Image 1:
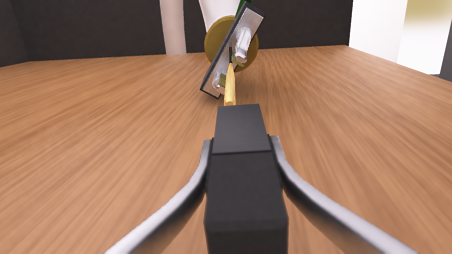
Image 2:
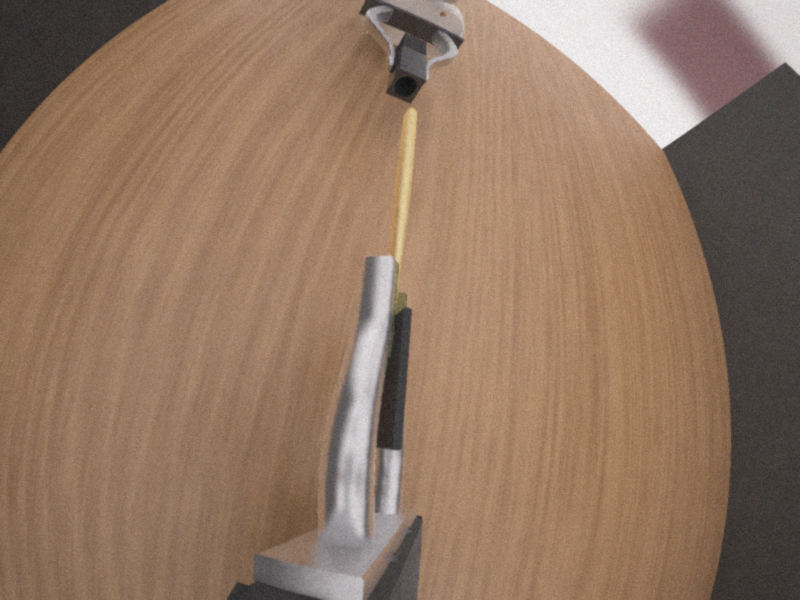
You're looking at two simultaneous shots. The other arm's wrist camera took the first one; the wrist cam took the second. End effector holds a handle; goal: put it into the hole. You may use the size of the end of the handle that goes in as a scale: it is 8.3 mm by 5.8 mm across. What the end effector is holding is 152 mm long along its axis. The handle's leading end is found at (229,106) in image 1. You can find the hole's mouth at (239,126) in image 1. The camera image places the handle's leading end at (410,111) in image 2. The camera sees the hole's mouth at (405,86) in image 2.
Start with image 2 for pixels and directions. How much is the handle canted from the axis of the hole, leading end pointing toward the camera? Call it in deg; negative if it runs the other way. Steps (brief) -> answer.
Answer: If it were straight, the handle would be seen about 33° from end-on
It's seen about 35° from end-on
Its rear end leans 35 - 33 = 2° away from the camera, so its leading end points toward the camera
=> 2

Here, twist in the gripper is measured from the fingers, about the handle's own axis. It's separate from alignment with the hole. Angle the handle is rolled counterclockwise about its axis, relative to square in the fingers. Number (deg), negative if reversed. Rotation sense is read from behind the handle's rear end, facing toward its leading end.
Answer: -30

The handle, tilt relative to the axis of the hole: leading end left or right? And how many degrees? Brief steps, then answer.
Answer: Leading end at (410,111)
50 mm back along its center line: (403,179)
If it were straight, that would be at (406,176)
The difference has a component of 2.0 px left
At about 2.44 px/mm, that's 2.0 / 2.44 = 0.8 mm
Its rear end leans asin(0.8 / 50) = 1° that way, so its leading end points right
=> 1° right

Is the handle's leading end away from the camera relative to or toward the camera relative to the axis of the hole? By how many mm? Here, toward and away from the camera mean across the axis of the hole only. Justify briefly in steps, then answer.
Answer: Image 2: leading end at (410,111), hole at (405,86)
Image 1: leading end at (229,106), hole at (239,126)
Let g be the gap along the axis, d the offset away from image 2's camera, and s the offset to the right in image 2
s ≈ 4.0 mm
In image 2 it looks 12.6 mm out along the axis: 0.48 g + 0.88 d - 0.02 s = 12.6
In image 1 it looks 10.1 mm out along the axis: 0.42 g - 0.84 d + 0.34 s = 10.1
Solving: g = 23.7 mm, d = 1.5 mm
=> 1.5 mm away

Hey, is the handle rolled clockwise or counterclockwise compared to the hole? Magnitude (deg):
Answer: 3° counterclockwise

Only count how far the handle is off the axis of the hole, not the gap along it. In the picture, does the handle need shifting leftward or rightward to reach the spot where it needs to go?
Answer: It needs shifting leftward.

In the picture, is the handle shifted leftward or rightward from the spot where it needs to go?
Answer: It's shifted rightward.
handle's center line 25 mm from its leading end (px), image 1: (230,92)
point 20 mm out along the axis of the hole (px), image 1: (238,108)
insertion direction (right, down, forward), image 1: [-0.02, 0.43, -0.90]
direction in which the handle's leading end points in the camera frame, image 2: [0.08, -0.91, 0.40]
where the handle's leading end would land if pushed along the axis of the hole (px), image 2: (412,89)
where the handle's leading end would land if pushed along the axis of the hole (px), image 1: (229,126)

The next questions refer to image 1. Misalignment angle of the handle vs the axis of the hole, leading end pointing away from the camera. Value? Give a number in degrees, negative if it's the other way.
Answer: -3

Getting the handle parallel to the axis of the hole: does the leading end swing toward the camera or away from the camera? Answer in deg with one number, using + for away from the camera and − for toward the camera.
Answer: 3

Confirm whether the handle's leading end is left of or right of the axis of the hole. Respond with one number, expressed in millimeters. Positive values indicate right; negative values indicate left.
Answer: -4.3

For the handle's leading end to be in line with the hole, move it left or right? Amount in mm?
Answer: 4.3 mm right
